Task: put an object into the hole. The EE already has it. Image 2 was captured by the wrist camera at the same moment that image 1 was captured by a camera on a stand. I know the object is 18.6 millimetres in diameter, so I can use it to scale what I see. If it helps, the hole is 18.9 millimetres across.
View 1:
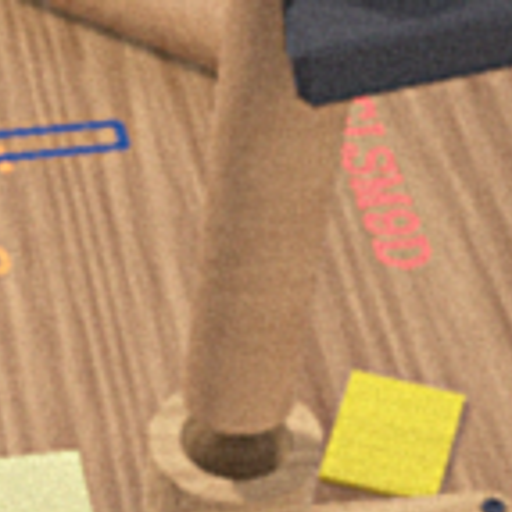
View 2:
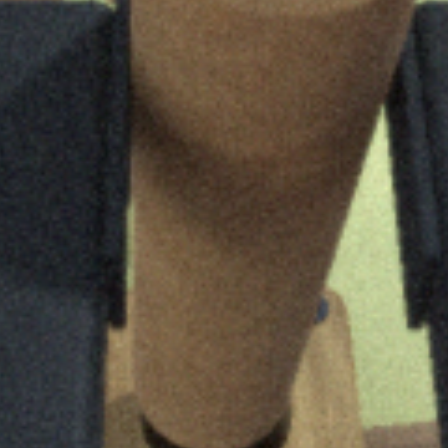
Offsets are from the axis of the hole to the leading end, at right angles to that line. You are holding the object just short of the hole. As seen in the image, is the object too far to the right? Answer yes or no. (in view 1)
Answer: No
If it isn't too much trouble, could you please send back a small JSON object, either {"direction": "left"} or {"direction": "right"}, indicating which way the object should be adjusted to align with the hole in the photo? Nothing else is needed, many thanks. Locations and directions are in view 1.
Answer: {"direction": "right"}
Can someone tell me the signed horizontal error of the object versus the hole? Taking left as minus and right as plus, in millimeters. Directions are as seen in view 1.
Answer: -1 mm
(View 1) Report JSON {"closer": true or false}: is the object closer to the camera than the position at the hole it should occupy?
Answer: {"closer": true}
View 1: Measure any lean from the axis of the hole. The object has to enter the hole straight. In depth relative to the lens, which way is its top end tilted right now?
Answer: Away from the lens
